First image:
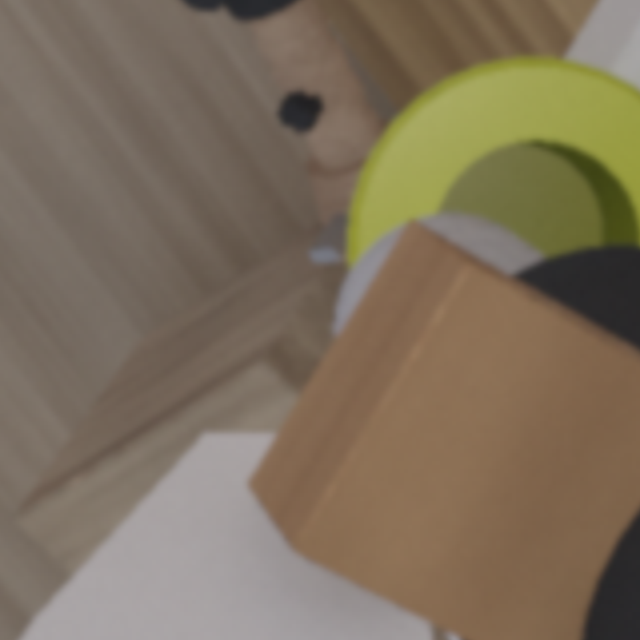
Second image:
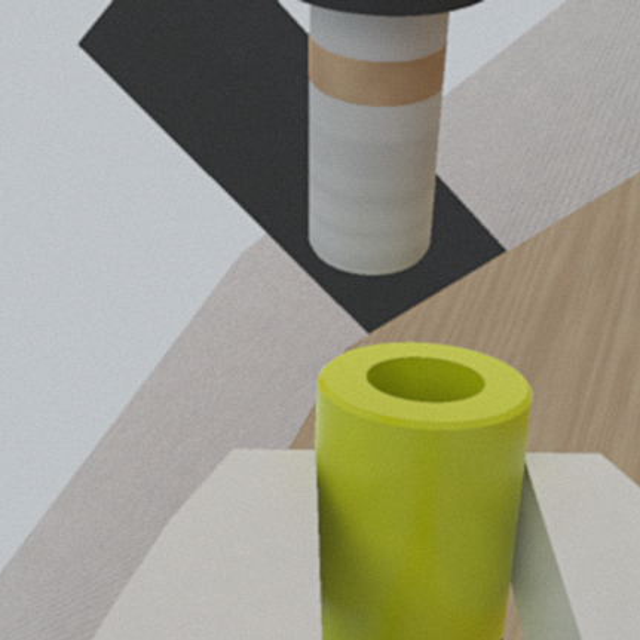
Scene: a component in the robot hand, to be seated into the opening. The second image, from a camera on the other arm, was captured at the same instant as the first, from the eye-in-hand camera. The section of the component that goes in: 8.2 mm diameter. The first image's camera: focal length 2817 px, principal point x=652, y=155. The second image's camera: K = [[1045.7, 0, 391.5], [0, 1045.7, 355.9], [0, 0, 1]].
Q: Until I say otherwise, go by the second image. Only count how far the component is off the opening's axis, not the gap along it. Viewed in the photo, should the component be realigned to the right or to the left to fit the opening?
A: Right
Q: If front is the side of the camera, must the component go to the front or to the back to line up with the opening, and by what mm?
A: To the front, 1.7 mm.
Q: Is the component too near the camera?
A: No
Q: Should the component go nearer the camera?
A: Yes
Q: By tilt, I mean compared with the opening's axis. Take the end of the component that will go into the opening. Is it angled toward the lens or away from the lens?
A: Away from the lens
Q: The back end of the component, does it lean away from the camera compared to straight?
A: No
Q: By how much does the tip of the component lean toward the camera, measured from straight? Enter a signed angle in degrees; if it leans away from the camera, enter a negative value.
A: -18°
